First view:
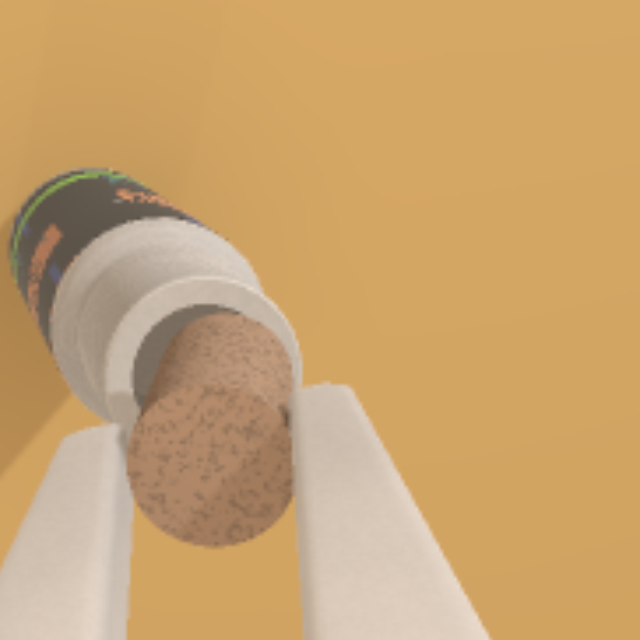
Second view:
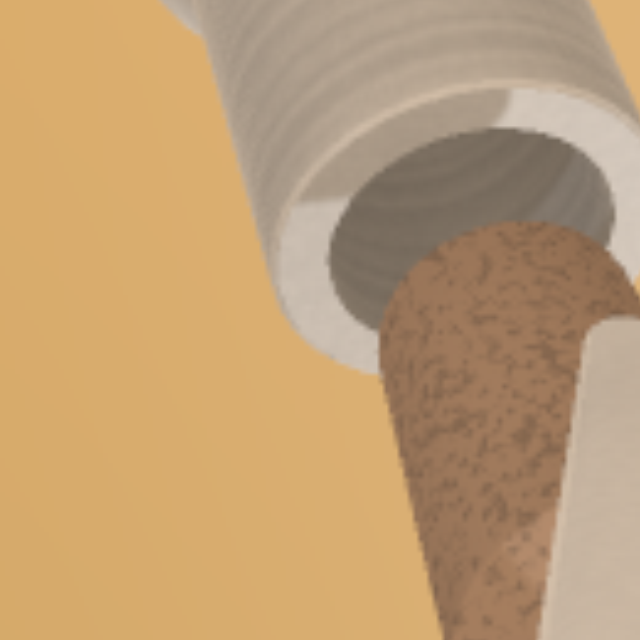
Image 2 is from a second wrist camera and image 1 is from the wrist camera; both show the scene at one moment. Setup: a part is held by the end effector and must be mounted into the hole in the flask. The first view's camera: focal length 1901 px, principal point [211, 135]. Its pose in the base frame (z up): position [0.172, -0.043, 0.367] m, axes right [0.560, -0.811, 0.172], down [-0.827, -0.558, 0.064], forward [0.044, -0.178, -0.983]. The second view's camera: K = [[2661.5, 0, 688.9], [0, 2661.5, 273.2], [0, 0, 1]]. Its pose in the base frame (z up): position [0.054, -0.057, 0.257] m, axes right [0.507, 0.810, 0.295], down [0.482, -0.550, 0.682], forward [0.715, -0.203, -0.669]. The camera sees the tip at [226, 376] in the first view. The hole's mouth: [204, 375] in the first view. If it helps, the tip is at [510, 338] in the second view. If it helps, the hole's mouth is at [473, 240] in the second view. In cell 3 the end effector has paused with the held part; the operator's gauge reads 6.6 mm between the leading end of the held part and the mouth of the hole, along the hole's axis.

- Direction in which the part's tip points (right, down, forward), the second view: [-0.26, -0.48, 0.84]

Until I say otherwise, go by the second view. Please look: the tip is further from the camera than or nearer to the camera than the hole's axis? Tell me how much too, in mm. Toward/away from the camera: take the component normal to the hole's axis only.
Further, 1.8 mm
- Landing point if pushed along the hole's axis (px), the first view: [216, 366]
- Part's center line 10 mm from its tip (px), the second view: [547, 431]

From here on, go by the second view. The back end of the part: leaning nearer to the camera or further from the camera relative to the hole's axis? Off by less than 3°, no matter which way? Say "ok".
Nearer

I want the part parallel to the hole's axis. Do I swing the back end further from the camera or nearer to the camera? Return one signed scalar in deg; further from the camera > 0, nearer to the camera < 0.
+15
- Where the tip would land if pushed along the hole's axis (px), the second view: [482, 260]
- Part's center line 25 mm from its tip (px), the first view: [214, 454]
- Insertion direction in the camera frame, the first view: [-0.17, -0.06, 0.98]
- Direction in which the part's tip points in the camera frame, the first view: [0.06, -0.19, 0.98]
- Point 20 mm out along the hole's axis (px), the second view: [563, 492]

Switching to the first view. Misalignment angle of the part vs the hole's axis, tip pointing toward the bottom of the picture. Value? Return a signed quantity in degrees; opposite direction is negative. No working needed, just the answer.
-7

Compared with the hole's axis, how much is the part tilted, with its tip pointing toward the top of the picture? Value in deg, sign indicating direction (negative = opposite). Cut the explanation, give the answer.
+7
